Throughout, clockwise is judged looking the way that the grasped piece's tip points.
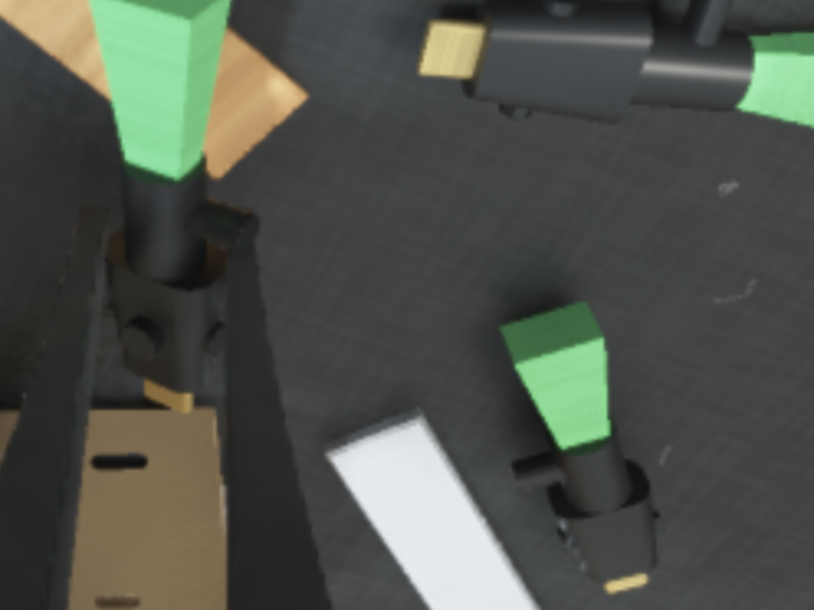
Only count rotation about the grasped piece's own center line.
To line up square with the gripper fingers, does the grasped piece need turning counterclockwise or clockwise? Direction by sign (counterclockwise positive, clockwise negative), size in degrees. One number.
+31
